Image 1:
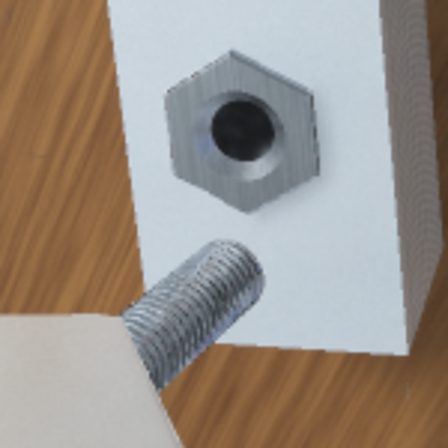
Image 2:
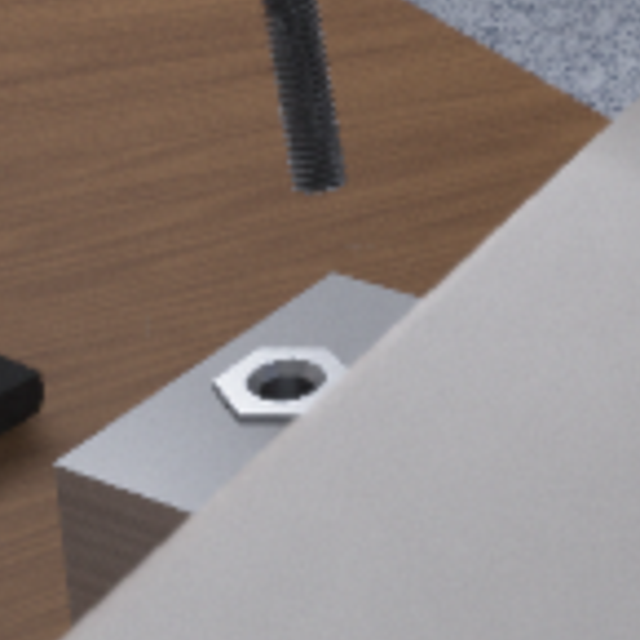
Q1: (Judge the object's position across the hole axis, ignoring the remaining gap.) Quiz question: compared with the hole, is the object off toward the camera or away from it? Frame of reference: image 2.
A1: Toward it
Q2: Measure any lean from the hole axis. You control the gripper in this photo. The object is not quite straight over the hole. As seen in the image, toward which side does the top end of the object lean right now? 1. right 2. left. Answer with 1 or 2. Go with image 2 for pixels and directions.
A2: 2
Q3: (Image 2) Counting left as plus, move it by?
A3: 5.8 mm
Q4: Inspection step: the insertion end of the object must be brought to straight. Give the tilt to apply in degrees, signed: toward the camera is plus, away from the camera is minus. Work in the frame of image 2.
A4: -8°
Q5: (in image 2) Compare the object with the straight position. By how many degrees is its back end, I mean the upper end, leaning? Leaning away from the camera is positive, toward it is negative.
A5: +8°
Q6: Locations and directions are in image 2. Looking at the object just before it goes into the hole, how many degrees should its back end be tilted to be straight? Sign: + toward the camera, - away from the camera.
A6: +8°
